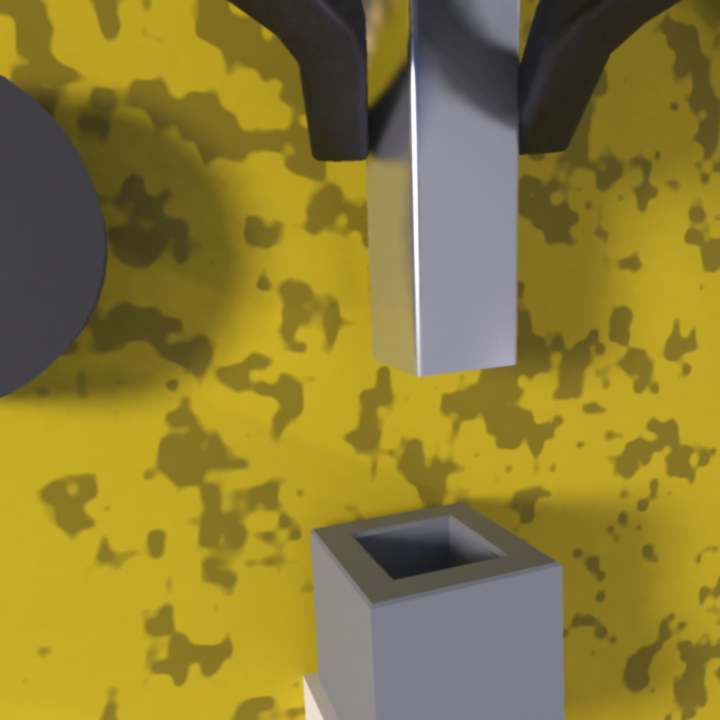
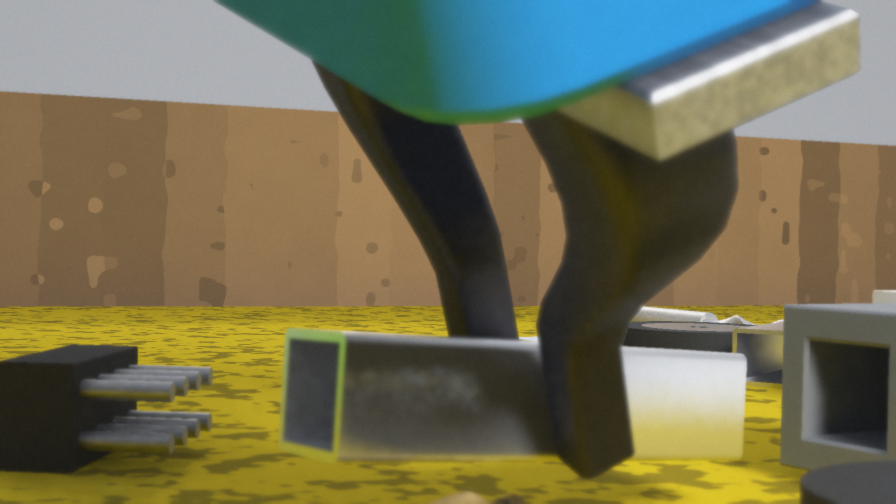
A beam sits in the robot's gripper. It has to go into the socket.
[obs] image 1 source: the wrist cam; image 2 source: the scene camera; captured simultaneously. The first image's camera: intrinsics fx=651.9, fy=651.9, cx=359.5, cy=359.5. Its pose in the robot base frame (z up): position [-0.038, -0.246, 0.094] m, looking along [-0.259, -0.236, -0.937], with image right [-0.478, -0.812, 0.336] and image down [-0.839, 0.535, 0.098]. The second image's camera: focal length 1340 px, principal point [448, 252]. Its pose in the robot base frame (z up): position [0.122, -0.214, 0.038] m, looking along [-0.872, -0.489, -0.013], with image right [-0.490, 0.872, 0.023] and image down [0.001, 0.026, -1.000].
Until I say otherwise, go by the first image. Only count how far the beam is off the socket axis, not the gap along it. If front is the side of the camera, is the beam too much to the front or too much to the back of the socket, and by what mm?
Too much to the back, 2.2 mm.

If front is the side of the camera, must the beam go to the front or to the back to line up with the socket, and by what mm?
To the front, 2.2 mm.

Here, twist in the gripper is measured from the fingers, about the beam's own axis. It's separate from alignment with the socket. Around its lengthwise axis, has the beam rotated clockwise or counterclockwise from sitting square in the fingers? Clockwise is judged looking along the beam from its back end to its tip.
Counterclockwise

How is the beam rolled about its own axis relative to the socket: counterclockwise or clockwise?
Counterclockwise

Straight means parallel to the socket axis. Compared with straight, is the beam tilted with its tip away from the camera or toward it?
It's tilted with its tip away from the camera.

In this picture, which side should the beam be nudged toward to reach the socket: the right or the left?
It should be nudged toward the left.

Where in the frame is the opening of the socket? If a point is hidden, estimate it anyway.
[424, 543]

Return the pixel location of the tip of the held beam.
[441, 360]

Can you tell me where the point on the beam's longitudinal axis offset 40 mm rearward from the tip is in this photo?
[437, 46]

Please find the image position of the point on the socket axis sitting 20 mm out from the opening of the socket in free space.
[419, 401]

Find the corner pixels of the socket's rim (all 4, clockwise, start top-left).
[354, 534], [448, 516], [502, 554], [395, 577]

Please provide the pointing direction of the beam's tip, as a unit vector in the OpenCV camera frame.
[0.04, 0.98, 0.19]

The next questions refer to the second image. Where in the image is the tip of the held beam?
[706, 403]

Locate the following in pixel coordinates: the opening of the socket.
[844, 393]

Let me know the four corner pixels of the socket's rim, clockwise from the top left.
[807, 340], [886, 348], [884, 451], [804, 436]

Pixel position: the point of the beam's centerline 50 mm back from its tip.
[417, 395]

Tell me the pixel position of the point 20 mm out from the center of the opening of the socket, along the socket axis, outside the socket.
[751, 400]

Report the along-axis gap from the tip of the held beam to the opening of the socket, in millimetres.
25.2 mm

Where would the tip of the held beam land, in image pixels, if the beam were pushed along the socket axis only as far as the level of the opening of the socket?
[824, 395]

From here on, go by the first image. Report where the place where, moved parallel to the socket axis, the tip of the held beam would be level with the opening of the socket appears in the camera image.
[448, 537]

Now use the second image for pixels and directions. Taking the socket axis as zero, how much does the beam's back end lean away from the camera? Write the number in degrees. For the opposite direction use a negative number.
-1
